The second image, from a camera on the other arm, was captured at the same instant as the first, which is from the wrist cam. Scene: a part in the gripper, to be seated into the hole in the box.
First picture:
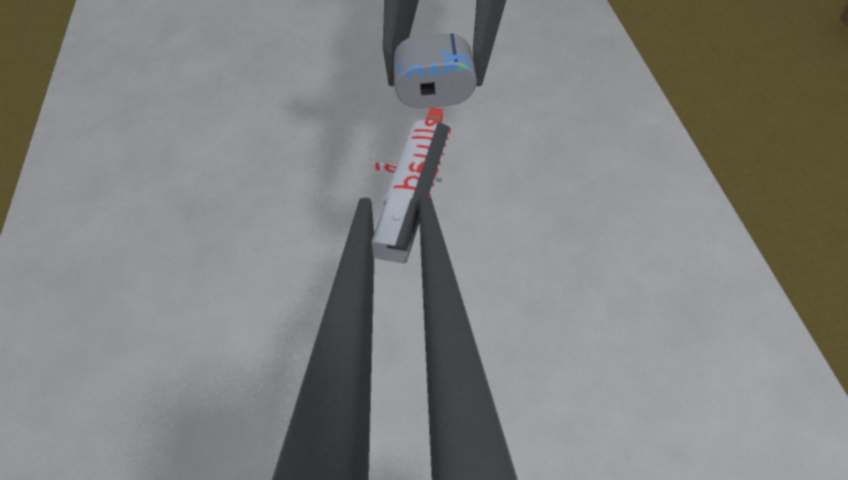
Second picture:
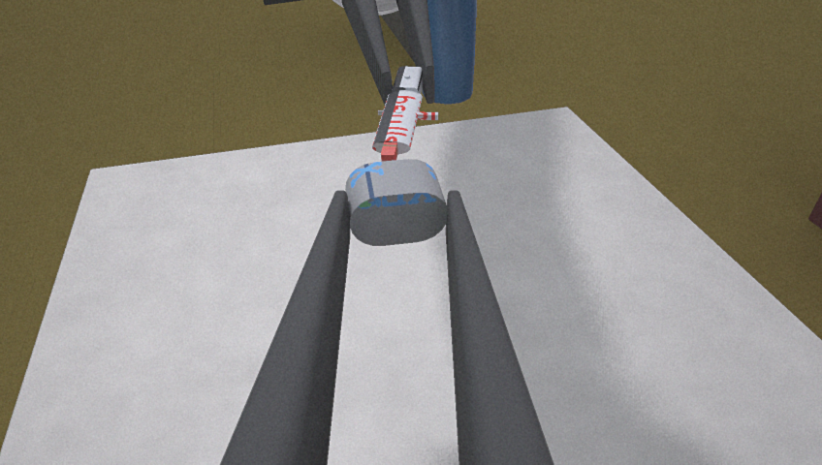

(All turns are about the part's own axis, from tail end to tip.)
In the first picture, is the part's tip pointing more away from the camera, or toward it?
away
